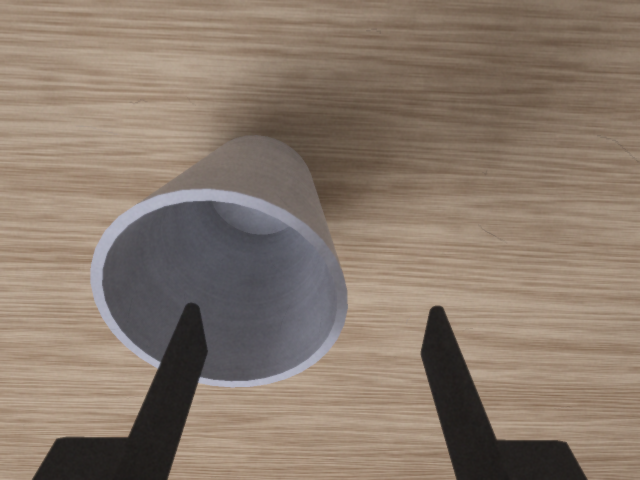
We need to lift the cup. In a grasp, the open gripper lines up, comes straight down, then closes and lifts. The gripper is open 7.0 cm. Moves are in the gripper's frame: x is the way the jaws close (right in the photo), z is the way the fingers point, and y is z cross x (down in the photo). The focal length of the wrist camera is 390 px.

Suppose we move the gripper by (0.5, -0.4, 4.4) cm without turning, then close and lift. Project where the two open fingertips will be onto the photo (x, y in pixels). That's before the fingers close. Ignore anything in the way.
(243, 244) and (413, 246)

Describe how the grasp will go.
It's held firmly, and lifts cleanly.

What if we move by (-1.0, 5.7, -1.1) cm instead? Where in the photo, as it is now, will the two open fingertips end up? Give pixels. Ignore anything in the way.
(191, 463) and (380, 464)

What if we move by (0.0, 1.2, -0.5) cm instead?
(206, 367) and (421, 369)

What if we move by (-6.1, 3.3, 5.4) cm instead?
(114, 296) and (261, 298)

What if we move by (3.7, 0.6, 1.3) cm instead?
(320, 315) and (516, 318)
